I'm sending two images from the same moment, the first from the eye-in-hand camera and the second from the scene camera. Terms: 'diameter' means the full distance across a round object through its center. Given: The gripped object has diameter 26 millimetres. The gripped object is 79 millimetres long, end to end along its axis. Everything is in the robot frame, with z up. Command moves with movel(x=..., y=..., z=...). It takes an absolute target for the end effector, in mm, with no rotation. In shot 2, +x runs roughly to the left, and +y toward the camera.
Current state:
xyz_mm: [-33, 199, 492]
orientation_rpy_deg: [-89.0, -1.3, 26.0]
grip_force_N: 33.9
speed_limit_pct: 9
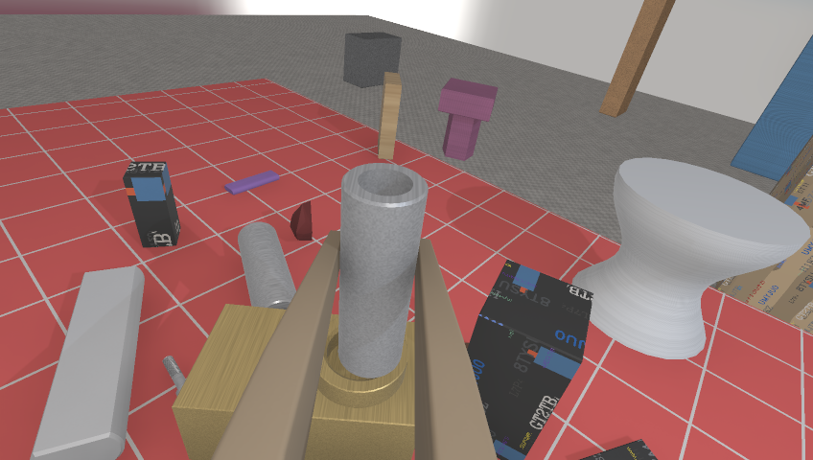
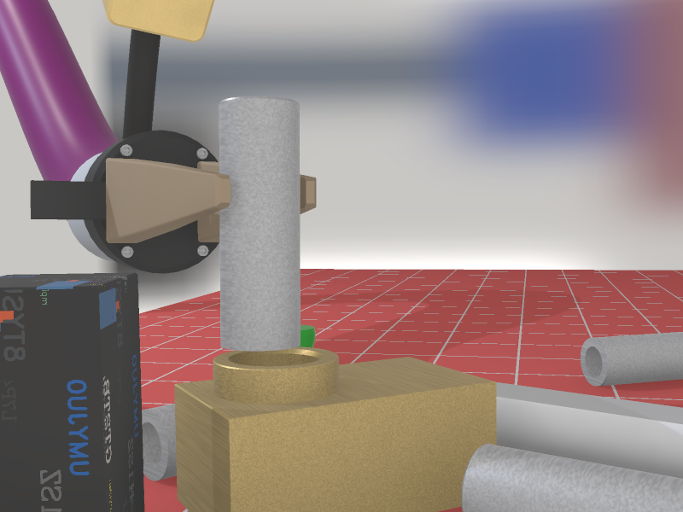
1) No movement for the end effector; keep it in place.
movel(x=-33, y=199, z=492)
